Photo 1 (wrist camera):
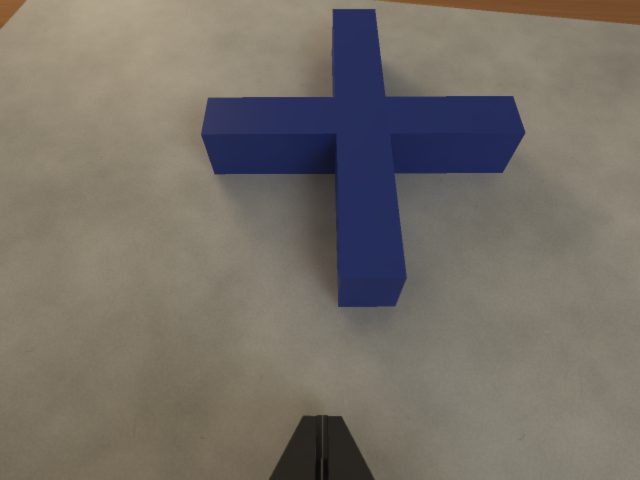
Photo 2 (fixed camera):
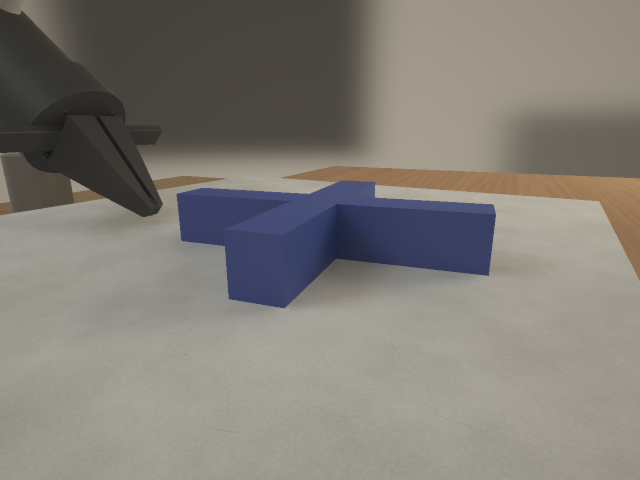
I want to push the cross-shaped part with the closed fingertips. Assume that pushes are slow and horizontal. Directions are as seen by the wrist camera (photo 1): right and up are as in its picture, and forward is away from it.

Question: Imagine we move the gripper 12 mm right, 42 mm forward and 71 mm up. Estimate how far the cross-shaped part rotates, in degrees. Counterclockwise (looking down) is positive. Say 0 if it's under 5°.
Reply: 0
